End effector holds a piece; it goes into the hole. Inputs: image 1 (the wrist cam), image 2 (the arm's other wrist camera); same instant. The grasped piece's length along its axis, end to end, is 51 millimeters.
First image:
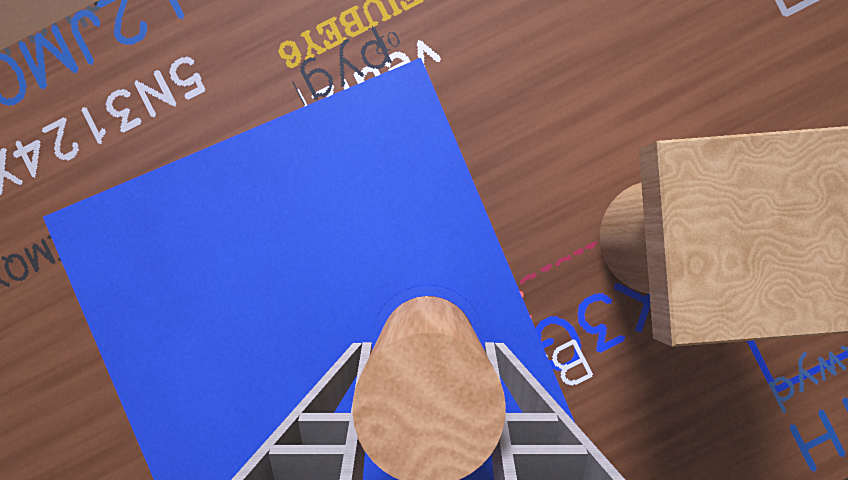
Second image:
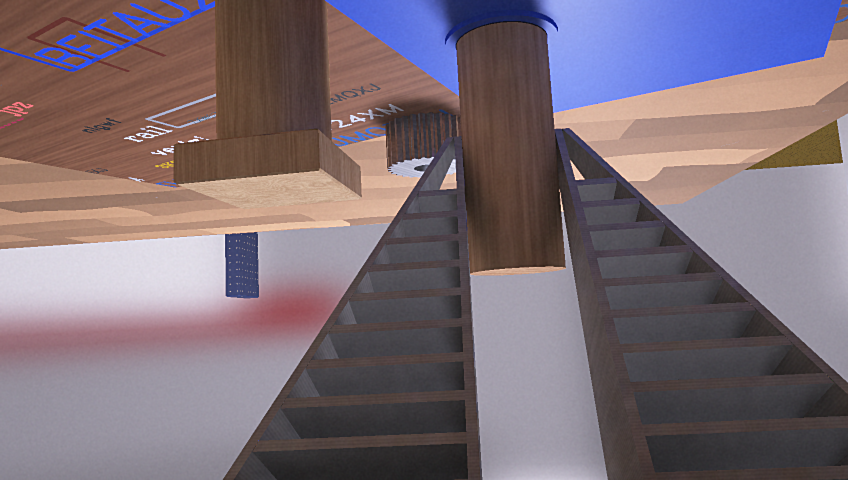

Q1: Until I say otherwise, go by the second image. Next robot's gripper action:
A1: It's lined up and straight, so push it straight in.
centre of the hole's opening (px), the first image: (428, 343)
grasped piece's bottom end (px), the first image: (427, 342)
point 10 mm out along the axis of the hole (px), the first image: (427, 351)
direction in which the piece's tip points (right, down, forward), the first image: [0.00, 0.00, 1.00]
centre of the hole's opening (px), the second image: (501, 43)
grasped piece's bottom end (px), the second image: (501, 44)
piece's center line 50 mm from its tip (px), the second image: (517, 267)
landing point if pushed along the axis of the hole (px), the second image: (501, 43)
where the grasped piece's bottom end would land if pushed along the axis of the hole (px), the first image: (427, 342)
